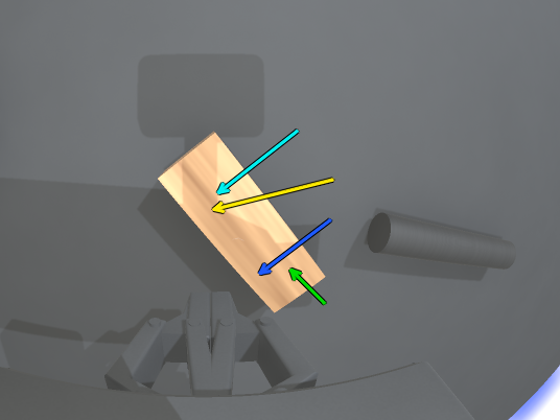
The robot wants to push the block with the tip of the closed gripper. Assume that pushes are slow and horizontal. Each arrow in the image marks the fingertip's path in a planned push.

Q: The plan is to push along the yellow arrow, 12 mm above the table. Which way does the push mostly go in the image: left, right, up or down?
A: left

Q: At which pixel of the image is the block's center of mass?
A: (245, 224)

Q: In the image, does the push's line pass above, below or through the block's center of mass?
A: Above it

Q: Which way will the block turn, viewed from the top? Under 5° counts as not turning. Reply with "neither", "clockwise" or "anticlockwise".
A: anticlockwise
